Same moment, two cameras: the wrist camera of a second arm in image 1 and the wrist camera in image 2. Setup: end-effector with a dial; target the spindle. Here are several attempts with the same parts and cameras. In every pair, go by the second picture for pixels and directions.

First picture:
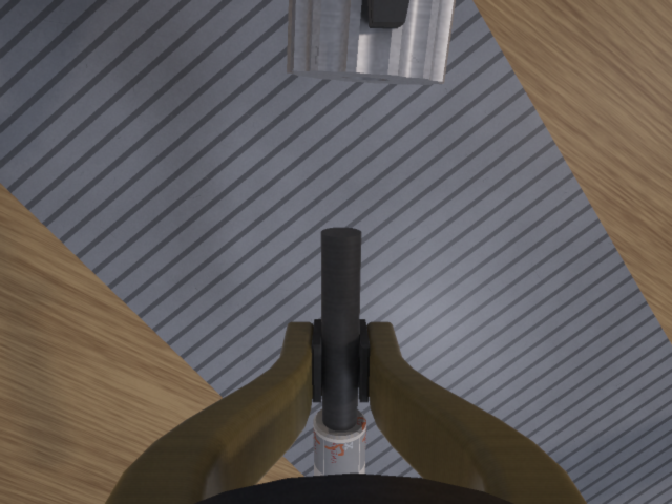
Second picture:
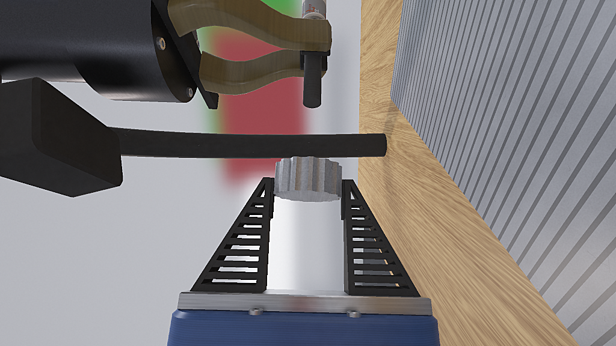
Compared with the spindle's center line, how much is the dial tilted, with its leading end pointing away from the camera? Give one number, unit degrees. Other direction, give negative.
-4

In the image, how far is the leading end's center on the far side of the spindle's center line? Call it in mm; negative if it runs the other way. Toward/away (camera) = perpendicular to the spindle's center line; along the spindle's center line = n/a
4

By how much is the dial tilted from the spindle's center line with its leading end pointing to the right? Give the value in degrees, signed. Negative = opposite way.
2
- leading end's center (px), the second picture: (308, 166)
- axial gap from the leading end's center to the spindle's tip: 31 mm

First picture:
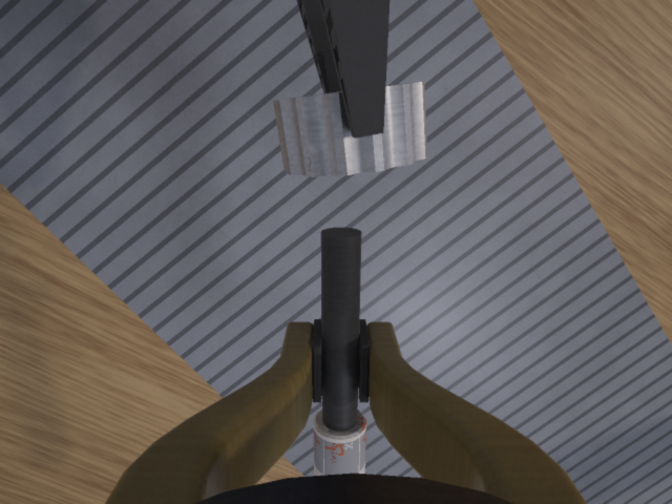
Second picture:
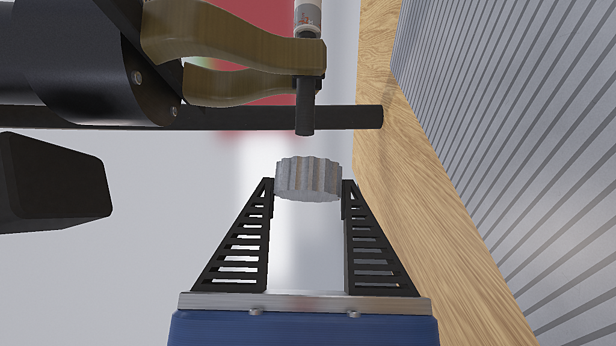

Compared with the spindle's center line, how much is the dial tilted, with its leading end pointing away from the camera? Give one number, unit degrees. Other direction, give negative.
7

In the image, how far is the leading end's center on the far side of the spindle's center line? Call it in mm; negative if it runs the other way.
3

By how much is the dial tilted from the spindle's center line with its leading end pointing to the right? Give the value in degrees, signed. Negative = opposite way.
2
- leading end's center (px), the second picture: (309, 166)
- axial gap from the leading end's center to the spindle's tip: 15 mm

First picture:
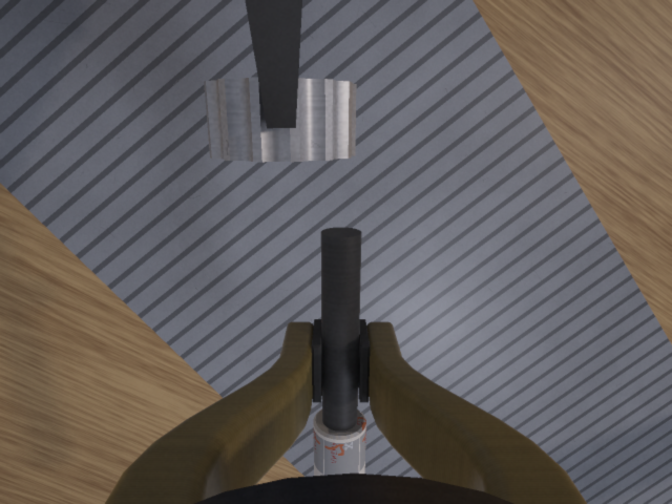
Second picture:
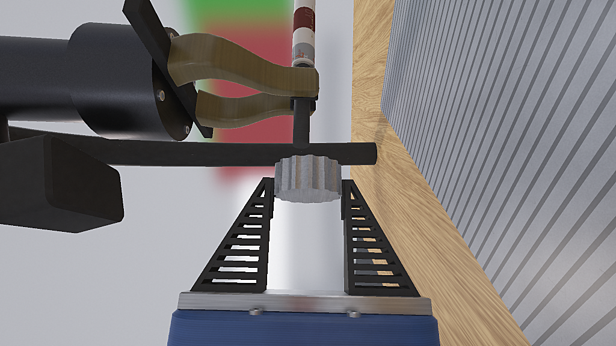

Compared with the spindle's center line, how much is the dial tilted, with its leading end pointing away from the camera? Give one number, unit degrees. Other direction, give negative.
0

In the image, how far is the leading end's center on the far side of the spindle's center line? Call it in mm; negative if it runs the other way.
-12

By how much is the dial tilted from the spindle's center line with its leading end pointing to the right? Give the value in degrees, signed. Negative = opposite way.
0
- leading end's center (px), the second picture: (308, 166)
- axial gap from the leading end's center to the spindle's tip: 16 mm
